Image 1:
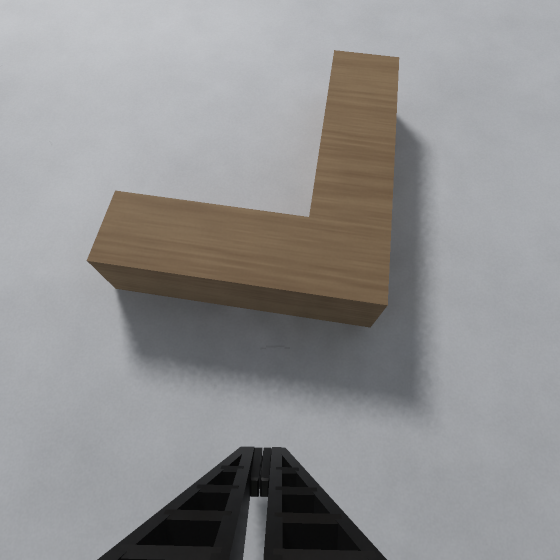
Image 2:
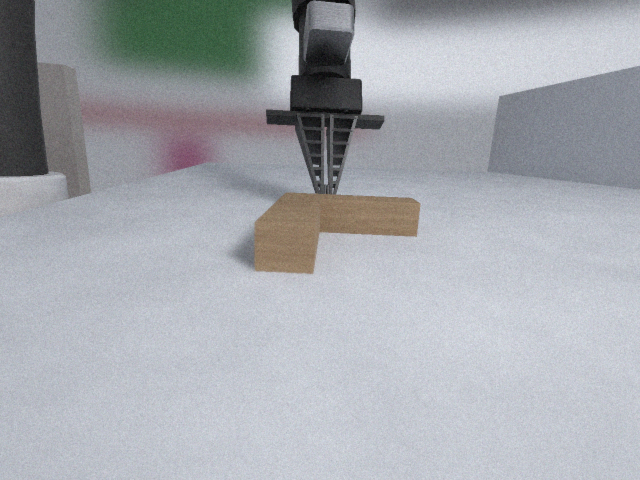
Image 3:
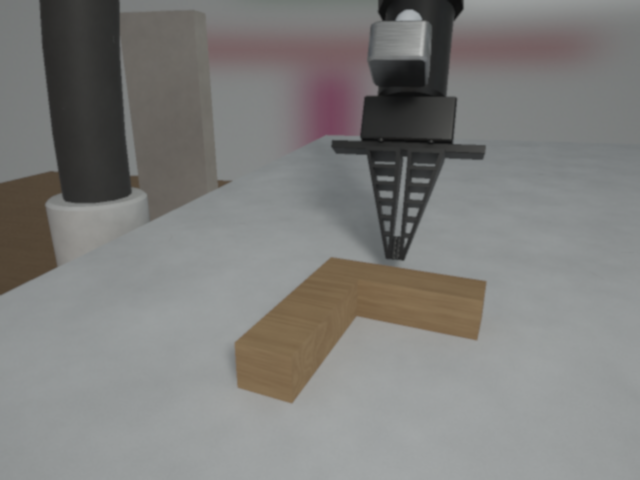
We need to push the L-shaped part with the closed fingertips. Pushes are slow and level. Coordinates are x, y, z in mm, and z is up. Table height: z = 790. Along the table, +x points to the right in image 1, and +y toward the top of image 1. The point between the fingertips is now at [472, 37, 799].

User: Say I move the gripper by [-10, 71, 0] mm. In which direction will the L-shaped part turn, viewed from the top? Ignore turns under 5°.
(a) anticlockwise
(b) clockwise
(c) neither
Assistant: b
